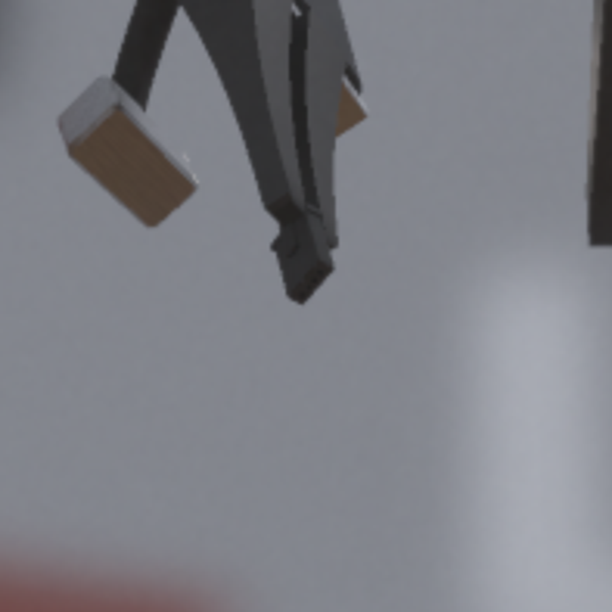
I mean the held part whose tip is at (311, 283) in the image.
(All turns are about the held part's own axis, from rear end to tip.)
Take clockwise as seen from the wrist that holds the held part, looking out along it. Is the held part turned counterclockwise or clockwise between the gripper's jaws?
Clockwise
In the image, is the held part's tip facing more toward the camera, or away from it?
Toward
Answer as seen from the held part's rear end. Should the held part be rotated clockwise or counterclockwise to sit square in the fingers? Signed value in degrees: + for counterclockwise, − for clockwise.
18
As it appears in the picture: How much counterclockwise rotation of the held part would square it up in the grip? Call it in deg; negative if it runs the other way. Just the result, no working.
-18
